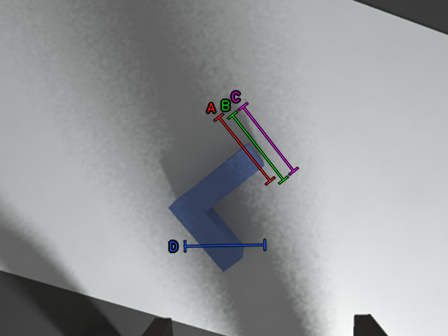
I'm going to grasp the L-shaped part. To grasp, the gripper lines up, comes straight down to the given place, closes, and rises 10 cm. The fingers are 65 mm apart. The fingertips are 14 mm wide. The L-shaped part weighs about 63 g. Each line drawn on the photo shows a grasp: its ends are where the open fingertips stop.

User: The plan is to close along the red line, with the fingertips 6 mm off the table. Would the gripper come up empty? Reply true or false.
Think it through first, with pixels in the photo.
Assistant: Open fingertips: [218, 117] and [270, 180]
Way in: clear.
The fingers overlap it by 22 mm from their tips.
Width at the pads: 21 mm
Once gripped, the pads press on it head-on.
Weight: about 63 g
Center of mass: [217, 204], 48 mm horizontally from the middle of where it's gripped
The pads can hold that.
Answer: false
